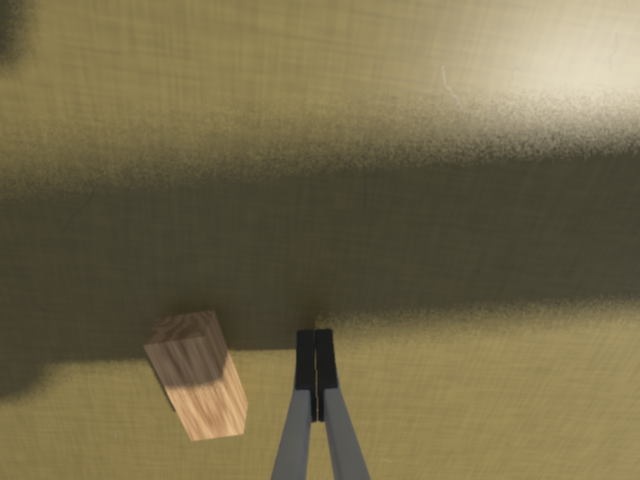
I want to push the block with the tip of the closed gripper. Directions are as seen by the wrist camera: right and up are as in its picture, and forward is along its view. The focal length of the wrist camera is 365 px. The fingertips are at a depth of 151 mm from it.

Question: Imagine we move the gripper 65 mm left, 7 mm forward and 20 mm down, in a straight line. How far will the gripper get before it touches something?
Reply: About 31 mm

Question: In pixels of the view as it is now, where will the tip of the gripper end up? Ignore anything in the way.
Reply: (164, 387)
